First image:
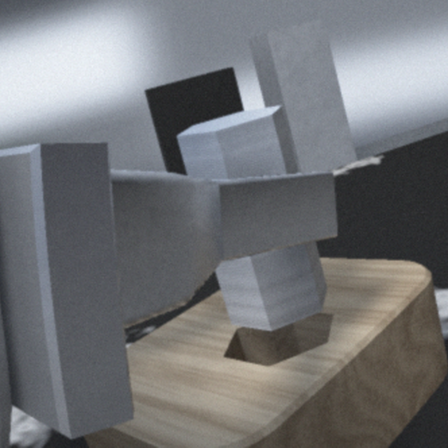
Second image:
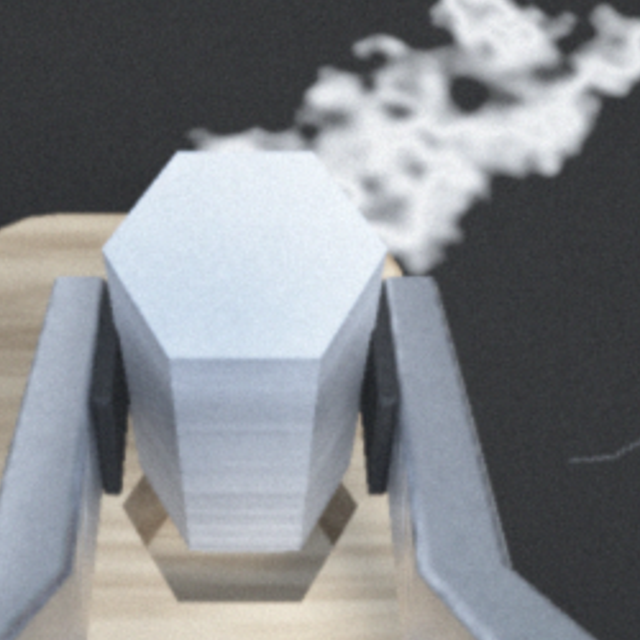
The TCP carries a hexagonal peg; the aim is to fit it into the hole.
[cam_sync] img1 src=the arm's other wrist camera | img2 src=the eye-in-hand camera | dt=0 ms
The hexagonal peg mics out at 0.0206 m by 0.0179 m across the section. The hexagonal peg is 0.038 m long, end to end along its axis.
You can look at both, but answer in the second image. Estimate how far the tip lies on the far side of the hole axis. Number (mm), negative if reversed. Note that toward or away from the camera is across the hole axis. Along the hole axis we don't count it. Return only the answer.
2.0

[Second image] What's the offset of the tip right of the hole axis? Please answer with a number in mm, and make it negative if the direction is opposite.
0.5

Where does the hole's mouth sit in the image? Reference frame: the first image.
(279, 335)

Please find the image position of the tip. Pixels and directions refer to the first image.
(280, 306)

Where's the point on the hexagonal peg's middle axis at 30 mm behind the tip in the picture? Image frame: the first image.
(240, 160)

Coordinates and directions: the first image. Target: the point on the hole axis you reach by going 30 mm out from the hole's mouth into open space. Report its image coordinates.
(239, 193)

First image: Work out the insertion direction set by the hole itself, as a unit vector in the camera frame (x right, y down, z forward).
[0.24, 0.96, 0.14]

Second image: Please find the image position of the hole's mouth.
(239, 506)

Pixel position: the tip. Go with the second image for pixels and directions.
(244, 466)

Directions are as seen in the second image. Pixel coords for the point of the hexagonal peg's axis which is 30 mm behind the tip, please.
(244, 306)

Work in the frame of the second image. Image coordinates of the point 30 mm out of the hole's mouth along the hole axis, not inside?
(238, 364)

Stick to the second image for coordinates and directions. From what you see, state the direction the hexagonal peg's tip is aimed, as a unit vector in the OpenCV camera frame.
[0.00, 0.63, 0.78]

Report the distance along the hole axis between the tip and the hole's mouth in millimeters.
5.6 mm

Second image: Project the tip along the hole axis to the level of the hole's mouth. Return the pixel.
(244, 488)

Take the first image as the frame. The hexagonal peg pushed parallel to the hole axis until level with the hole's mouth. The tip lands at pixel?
(287, 331)

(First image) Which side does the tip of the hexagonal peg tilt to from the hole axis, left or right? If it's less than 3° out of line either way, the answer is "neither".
neither

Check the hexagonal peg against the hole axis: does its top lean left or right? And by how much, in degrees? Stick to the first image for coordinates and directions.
0.0°
